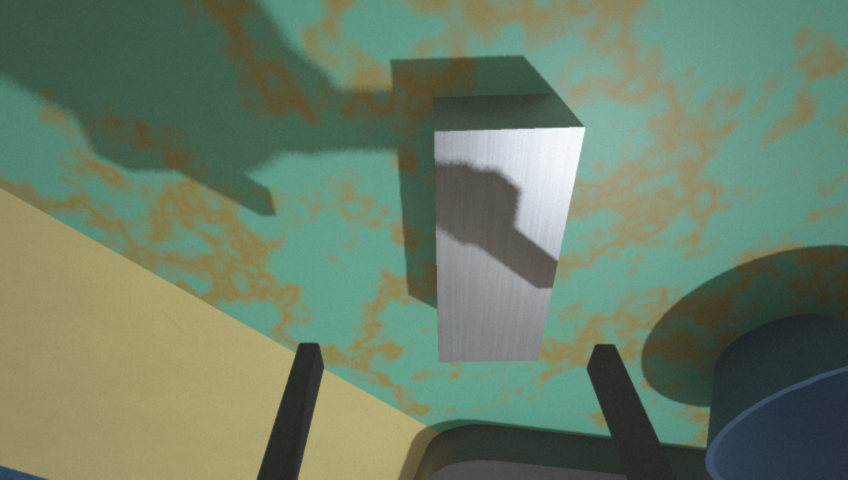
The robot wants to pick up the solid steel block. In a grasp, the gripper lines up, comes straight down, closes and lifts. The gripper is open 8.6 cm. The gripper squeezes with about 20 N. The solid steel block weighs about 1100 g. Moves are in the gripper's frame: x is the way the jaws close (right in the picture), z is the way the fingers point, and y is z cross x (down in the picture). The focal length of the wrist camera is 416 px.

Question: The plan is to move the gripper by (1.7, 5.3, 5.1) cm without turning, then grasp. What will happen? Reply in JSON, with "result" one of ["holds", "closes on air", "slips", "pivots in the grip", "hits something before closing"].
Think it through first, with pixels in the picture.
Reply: Open fingertips: (392, 340) and (566, 341)
Their height above the table: 0.8 cm
Way in: clear.
Between the pads: nothing. They close 0.7 cm to the side of it.
Answer: {"result": "closes on air"}
